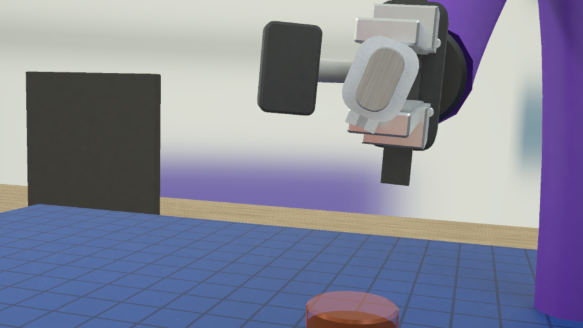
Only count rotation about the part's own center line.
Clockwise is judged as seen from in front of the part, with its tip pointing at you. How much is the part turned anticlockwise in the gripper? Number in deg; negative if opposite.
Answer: -18.6
